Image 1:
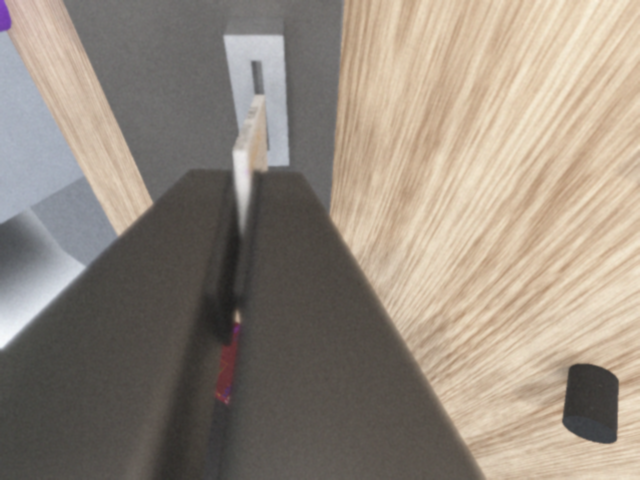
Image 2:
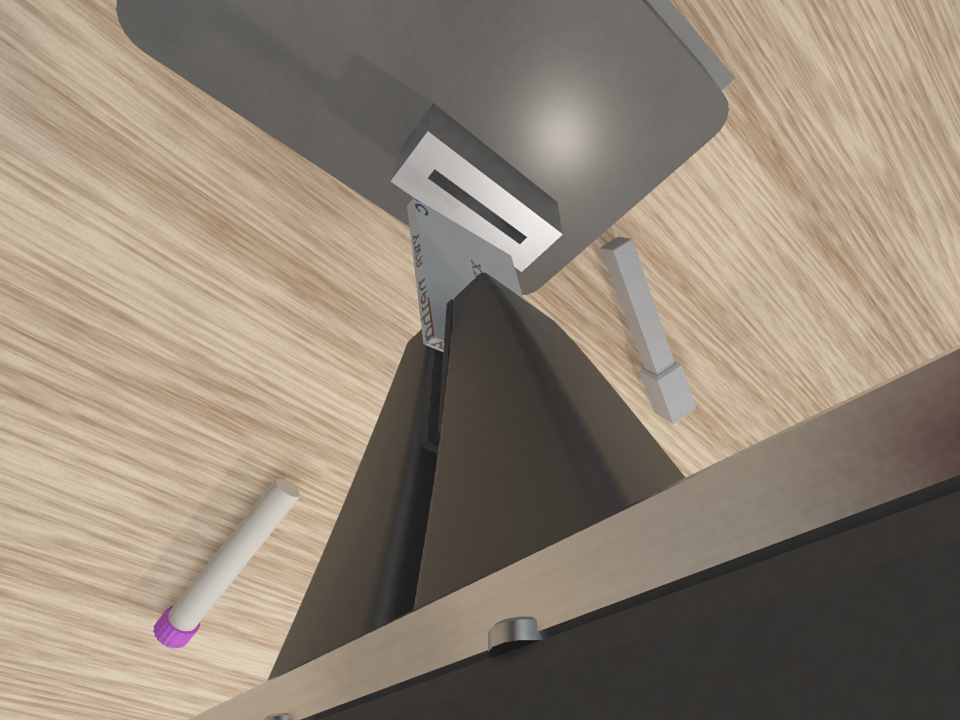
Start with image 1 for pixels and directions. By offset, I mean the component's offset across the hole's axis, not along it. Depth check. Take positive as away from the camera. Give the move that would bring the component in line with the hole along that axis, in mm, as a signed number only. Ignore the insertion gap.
-3.4

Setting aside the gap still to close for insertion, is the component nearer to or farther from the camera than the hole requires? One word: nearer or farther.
farther

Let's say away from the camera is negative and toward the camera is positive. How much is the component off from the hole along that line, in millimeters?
-3.4 mm

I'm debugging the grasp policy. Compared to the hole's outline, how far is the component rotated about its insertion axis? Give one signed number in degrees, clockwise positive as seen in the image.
2°

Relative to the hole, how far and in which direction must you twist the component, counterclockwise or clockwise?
Twist it 2° counterclockwise.

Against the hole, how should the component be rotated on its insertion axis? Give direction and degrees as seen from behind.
Anticlockwise 2°

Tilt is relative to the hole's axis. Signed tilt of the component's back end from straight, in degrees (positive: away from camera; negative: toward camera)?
-11°

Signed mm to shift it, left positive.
1.1 mm

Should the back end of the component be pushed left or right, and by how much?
Right, 4°

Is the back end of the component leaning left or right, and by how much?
Left, 4°

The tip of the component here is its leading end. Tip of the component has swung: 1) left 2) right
2
